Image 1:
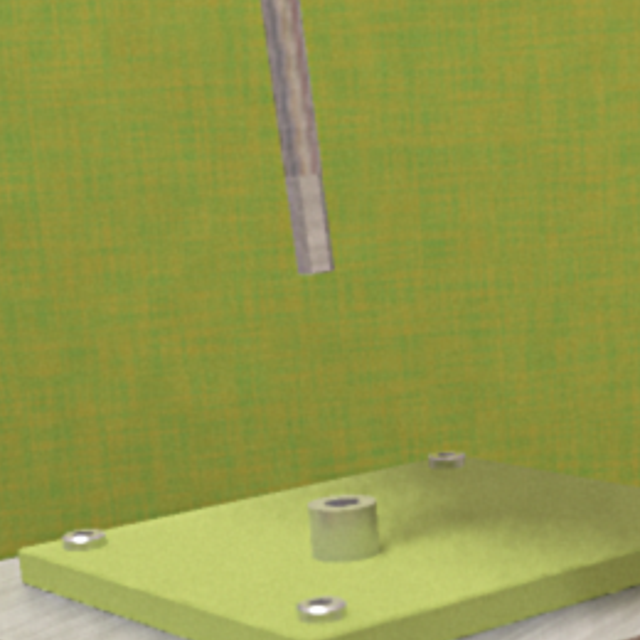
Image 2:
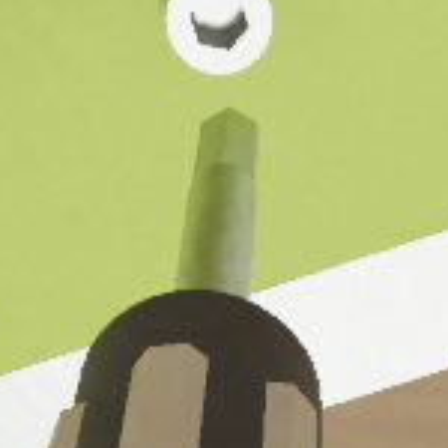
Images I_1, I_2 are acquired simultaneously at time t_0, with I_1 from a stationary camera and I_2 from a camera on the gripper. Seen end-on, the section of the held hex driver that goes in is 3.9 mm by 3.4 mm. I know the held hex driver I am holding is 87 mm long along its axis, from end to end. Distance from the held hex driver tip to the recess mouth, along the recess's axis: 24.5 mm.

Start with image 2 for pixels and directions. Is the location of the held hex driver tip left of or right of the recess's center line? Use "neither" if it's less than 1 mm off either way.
neither

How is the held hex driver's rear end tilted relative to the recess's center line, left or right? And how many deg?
left, 2.9°

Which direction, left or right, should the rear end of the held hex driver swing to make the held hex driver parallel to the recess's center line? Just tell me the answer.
right

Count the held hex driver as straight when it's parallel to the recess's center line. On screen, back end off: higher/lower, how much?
Lower, 2.6°

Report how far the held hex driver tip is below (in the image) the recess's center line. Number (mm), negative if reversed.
1.0

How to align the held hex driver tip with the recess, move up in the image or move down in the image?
up

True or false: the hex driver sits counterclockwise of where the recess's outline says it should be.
False.

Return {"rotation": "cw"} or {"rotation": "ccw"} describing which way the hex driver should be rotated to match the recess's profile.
{"rotation": "ccw"}

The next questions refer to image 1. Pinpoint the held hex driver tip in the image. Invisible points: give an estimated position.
(316, 273)

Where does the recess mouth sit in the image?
(341, 502)

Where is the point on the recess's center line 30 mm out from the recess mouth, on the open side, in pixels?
(320, 218)

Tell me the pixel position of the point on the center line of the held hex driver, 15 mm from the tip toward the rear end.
(296, 125)

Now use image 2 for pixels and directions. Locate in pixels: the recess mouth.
(219, 21)

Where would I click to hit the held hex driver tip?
(229, 137)

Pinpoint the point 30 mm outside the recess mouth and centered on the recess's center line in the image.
(222, 148)

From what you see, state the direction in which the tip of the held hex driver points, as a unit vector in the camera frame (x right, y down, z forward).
[0.01, -0.56, 0.83]

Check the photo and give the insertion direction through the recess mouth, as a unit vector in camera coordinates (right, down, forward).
[-0.04, -0.52, 0.85]

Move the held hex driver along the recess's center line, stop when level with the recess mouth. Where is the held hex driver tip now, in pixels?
(226, 34)

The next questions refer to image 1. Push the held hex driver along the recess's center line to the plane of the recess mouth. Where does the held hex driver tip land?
(334, 504)
